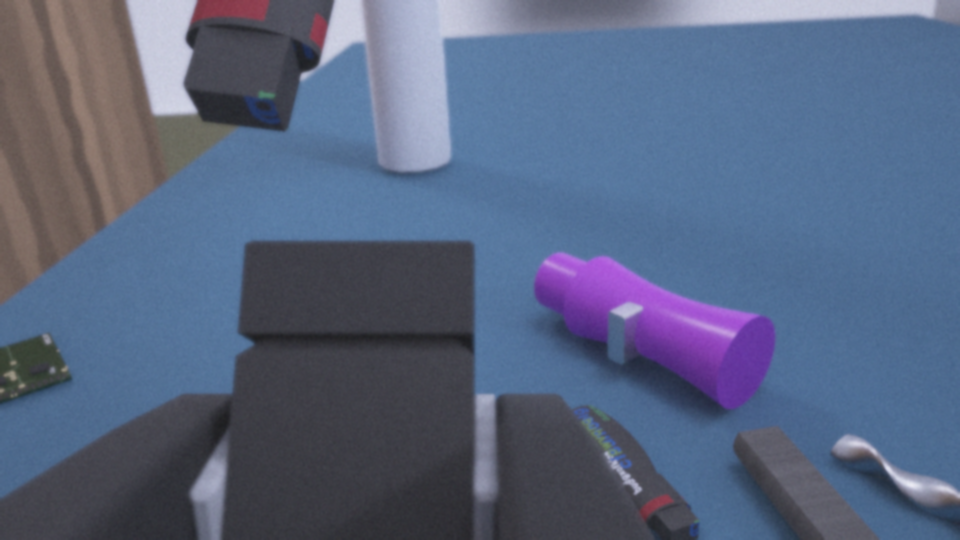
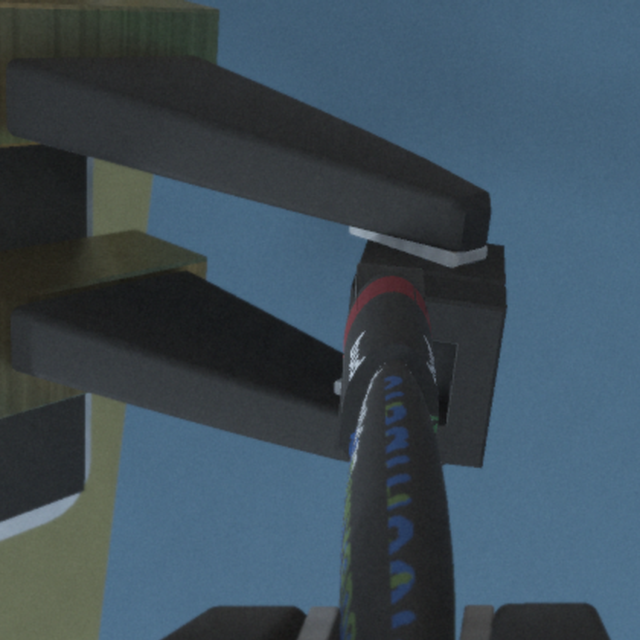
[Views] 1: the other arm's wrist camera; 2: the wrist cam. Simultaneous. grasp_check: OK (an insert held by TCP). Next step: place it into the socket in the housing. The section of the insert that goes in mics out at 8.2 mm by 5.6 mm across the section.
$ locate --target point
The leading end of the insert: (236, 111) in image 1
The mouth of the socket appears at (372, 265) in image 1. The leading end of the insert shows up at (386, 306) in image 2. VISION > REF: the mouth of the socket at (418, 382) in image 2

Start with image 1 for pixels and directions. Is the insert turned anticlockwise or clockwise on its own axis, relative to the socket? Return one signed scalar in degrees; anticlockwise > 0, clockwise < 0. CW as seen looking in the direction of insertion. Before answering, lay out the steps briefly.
Across its tip, its midline runs from (193, 105) to (278, 116)
Matched to the socket, that would run from (193, 106) to (278, 115)
So it's rolled about 1° anticlockwise
Answer: 1
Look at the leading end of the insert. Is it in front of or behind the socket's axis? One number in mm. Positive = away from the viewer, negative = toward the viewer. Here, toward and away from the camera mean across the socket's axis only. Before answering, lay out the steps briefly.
Image 1: tip at (236, 111), socket at (372, 265)
Image 2: tip at (386, 306), socket at (418, 382)
Let g be the gap along the axis, d the offset away from image 1's camera, and s the offset to the right in image 1
s ≈ -12.8 mm
In image 1 it looks 13.5 mm out along the axis: 0.96 g - 0.27 d - 0.03 s = 13.5
In image 2 it looks -3.8 mm across the axis (right is positive): 0.97 d + 0.25 s = -3.8
Solving: g = 13.5 mm, d = -0.6 mm
Answer: -0.6
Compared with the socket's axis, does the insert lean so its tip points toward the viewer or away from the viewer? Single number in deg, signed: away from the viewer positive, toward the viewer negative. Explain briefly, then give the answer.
Tip at (236, 111)
10 mm back along its center line: (261, 21)
If it were straight, that would be at (245, 13)
The difference has a component of 4.6 px away from the viewer
At about 6.02 px/mm, that's 4.6 / 6.02 = 0.8 mm
Its tail end leans asin(0.8 / 10) = 5° that way, so its tip points toward the viewer
Answer: -5
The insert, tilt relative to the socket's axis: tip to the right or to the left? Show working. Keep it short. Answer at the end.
Tip at (236, 111)
10 mm back along its center line: (261, 21)
If it were straight, that would be at (245, 13)
The difference has a component of 15.9 px to the right
At about 11.11 px/mm, that's 15.9 / 11.11 = 1.4 mm
Its tail end leans asin(1.4 / 10) = 8° that way, so its tip points to the left
Answer: Left
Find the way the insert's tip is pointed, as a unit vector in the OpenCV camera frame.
[-0.12, 0.92, -0.37]
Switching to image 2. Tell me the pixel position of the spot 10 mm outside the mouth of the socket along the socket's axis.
(413, 421)
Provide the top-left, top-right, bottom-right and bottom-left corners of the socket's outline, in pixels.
(391, 335), (457, 344), (445, 426), (381, 418)
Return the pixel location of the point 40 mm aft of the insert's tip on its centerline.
(396, 600)
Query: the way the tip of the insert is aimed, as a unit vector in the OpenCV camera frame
[-0.13, -0.52, 0.85]
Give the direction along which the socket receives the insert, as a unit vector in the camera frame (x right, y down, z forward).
[-0.04, -0.40, 0.92]
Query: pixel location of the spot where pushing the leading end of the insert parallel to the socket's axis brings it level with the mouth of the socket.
(396, 263)
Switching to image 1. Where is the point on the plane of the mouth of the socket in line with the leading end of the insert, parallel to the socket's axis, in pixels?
(223, 254)
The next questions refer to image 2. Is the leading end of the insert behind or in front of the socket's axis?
In front
